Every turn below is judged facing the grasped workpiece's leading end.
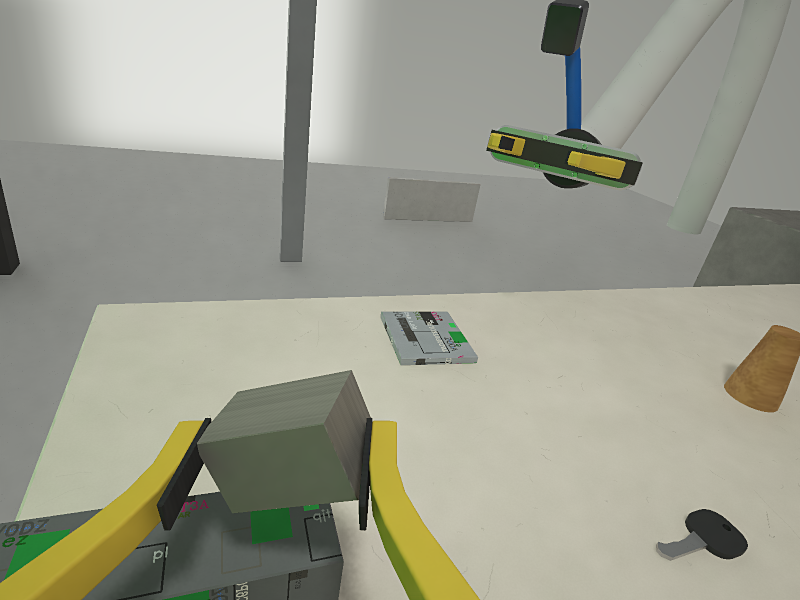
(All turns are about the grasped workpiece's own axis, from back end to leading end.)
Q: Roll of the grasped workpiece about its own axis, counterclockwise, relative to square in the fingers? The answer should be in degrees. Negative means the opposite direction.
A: -18.1
